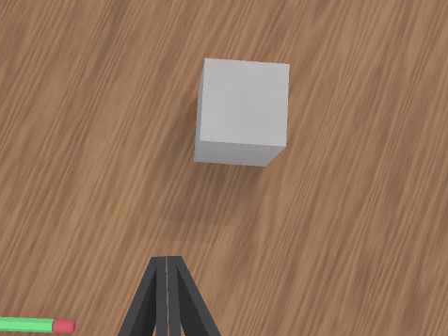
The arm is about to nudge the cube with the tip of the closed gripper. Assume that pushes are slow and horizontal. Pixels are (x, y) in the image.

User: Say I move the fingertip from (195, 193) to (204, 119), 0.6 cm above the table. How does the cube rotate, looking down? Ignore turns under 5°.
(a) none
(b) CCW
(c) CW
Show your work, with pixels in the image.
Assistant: In the image, it goes mostly up.
The center of mass is at (237, 117). Projected to the push's height, it's at (232, 126).
The push's line passes left of the center of mass.
Pushing up, left of the center of mass, turns it clockwise.
Answer: c
